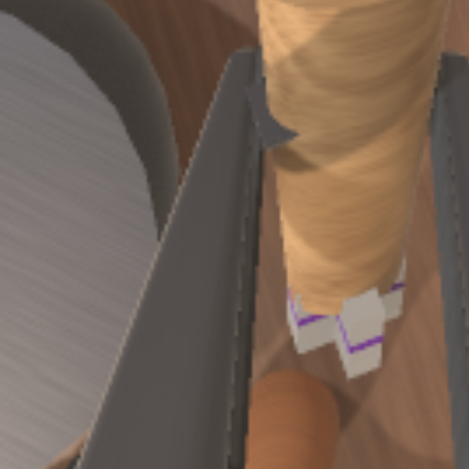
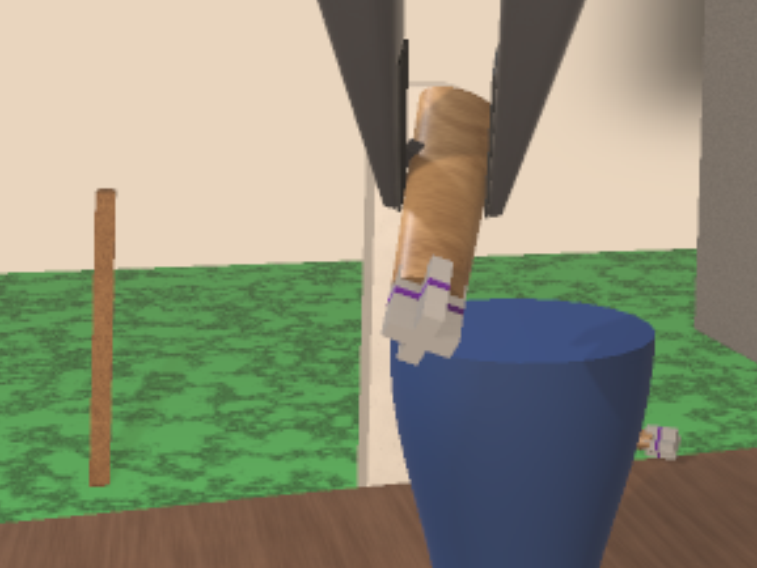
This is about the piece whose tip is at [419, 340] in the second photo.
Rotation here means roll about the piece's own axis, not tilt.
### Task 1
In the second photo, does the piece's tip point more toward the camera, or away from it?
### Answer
toward
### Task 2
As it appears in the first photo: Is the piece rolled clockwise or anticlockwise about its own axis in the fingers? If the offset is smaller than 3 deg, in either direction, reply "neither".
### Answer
anticlockwise
